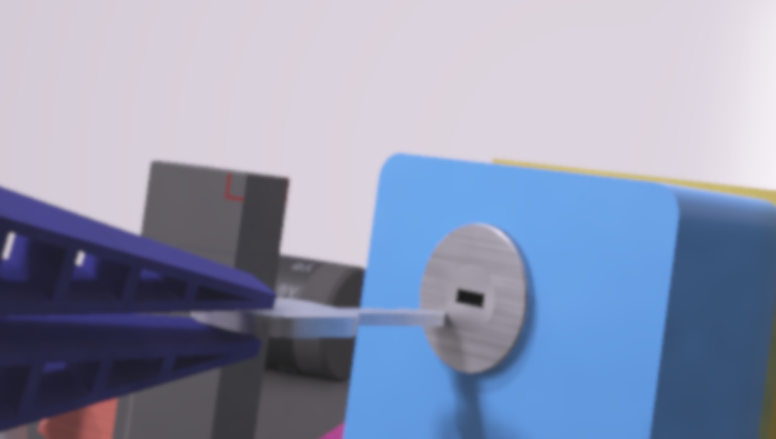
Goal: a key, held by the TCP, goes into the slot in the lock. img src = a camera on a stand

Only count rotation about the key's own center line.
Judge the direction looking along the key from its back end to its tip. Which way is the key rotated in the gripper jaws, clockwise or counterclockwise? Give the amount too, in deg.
16° counterclockwise
